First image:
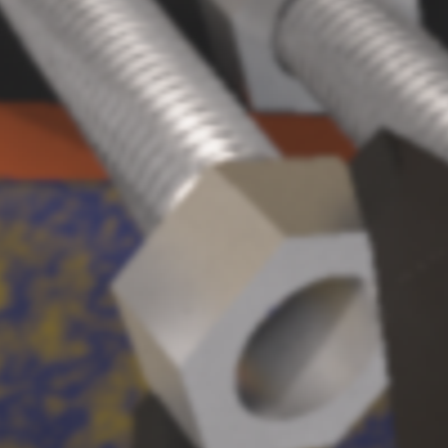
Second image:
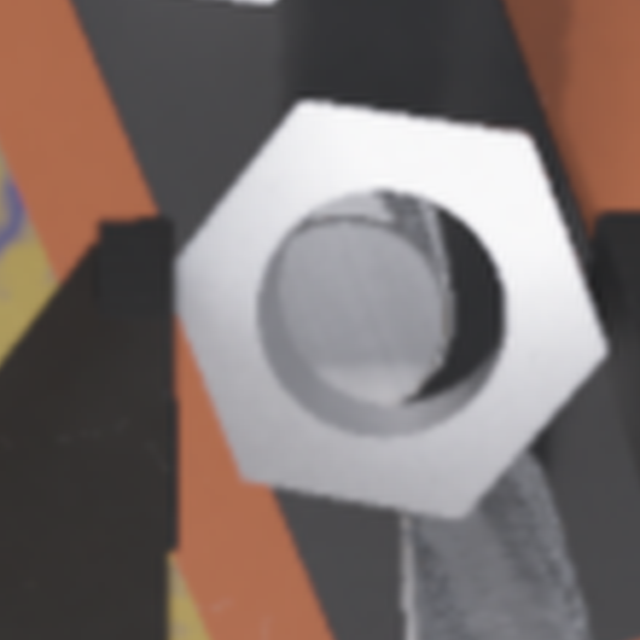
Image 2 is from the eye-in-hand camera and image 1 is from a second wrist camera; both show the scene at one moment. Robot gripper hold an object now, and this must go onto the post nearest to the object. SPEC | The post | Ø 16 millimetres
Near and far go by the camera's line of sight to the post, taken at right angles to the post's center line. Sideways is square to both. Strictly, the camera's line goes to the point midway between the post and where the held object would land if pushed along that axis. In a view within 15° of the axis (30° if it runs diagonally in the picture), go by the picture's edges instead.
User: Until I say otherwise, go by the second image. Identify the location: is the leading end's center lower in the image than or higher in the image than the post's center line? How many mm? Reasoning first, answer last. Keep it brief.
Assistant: Leading end at (394, 290), post at (345, 318)
Gap along the axis ≈ 1.9 mm
Pushed straight on, it lands at (394, 285)
Its miss has a component of 33.9 px toward the top of the picture
Scale that way ≈ 13.18 px/mm
Offset = 33.9 / 13.18 = 2.6 mm
So: 2.6 mm higher

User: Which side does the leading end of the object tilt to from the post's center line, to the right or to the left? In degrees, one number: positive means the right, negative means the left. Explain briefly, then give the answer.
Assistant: Leading end at (394, 290)
10 mm back along its center line: (385, 307)
If it were straight, that would be at (396, 321)
The difference has a component of 11.3 px to the left
At about 14.75 px/mm, that's 11.3 / 14.75 = 0.8 mm
Its back end leans asin(0.8 / 10) = 5° that way, so its leading end points to the right
So: 5

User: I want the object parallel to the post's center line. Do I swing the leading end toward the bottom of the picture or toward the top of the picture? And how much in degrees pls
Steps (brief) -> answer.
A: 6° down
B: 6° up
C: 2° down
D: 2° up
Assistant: Leading end at (394, 290)
10 mm back along its center line: (385, 307)
If it were straight, that would be at (396, 321)
The difference has a component of 14.0 px toward the top of the picture
At about 14.31 px/mm, that's 14.0 / 14.31 = 1.0 mm
Its back end leans asin(1.0 / 10) = 6° that way, so its leading end points toward the bottom of the picture
So: B
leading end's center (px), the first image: (238, 271)
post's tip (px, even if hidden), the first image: (233, 225)
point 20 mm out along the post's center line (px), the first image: (321, 349)
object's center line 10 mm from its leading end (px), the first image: (291, 328)
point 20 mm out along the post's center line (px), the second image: (341, 387)
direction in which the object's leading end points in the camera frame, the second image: [0.17, -0.14, 0.98]
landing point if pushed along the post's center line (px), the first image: (230, 260)
